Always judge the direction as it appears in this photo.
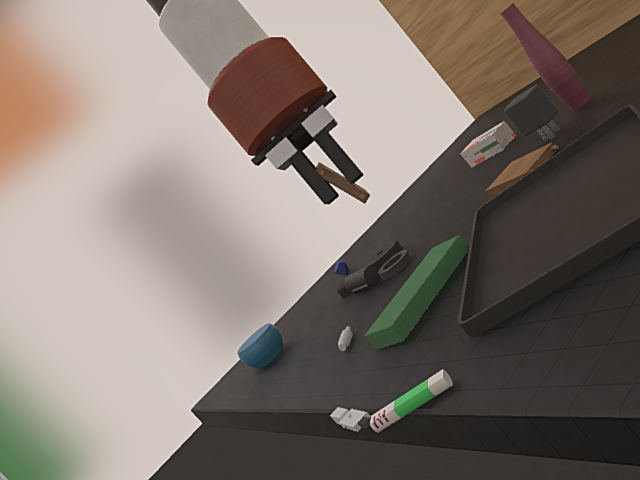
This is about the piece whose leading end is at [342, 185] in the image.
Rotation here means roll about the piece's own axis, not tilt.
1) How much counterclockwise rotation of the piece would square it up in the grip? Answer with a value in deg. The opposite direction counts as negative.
-18.6
